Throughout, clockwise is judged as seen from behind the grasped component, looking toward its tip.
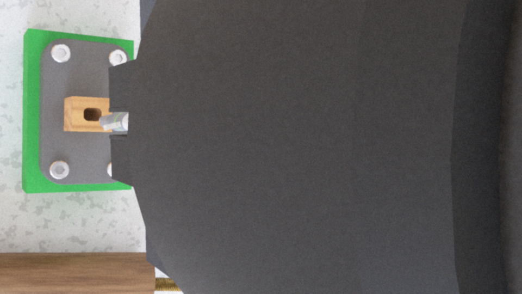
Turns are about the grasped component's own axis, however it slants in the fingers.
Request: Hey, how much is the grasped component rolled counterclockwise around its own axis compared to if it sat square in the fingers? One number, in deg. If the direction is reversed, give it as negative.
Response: 12
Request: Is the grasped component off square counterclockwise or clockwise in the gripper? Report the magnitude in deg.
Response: counterclockwise, 12°
